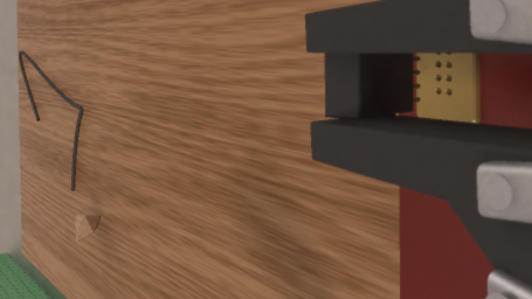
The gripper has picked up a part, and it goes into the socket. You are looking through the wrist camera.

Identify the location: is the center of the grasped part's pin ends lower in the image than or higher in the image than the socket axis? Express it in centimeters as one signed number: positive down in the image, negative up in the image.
0.11
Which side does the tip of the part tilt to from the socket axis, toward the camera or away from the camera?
away
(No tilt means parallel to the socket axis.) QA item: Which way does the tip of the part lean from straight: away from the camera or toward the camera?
The tip leans 26° away from the camera.
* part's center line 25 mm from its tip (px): [347, 84]
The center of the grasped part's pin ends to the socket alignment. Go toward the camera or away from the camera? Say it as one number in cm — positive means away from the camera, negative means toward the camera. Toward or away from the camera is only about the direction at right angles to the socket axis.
-0.04
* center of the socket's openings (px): [443, 71]
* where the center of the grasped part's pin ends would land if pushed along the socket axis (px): [442, 77]
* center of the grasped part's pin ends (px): [410, 79]
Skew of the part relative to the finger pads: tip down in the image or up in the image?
down
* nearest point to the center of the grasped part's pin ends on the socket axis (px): [411, 72]
